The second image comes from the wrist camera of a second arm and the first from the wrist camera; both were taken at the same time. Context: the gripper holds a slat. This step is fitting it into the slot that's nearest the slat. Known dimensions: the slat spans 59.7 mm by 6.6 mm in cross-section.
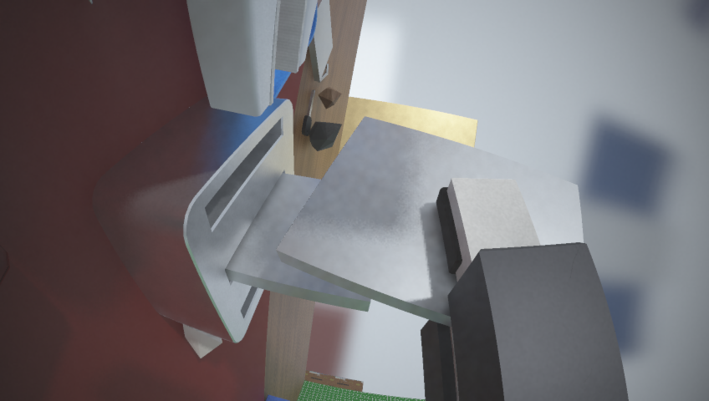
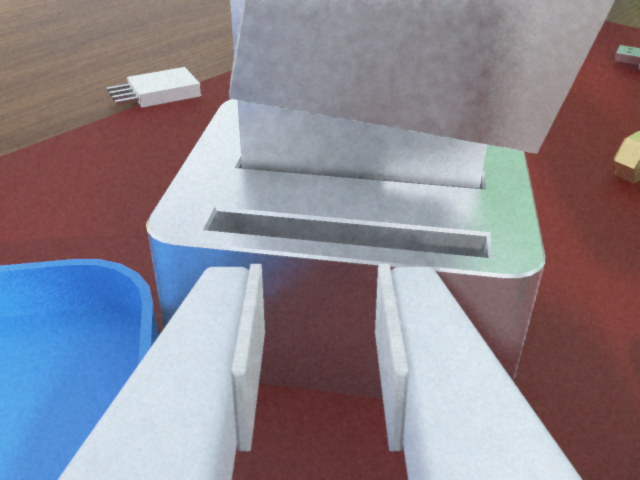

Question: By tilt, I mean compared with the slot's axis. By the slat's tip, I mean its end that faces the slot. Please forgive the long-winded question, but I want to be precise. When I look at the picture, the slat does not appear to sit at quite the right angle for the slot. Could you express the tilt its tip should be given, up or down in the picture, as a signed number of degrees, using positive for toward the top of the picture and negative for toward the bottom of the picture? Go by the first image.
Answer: -7.5°
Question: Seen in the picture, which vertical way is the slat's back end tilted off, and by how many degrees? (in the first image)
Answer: Down, 7.5°
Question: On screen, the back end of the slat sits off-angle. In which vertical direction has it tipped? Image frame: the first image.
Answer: Down
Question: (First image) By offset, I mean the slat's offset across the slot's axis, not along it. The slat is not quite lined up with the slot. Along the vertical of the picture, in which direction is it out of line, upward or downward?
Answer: Downward
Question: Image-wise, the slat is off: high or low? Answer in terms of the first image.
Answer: Low
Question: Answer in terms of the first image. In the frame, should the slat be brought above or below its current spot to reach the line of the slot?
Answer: Above
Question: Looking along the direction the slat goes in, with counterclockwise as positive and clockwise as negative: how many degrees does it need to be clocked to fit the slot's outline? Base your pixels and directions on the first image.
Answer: -13.3°
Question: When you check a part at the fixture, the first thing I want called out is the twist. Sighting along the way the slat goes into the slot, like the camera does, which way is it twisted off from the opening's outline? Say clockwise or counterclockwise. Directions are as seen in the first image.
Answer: counterclockwise
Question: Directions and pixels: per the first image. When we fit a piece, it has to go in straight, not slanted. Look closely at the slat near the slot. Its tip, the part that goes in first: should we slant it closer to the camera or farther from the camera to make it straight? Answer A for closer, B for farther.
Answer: A
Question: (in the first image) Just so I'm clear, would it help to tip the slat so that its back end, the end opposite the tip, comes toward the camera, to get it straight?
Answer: No
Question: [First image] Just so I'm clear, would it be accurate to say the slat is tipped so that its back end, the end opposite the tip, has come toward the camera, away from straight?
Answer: Yes
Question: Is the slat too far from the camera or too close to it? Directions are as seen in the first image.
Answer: Too close to the camera, by 8.5 mm.
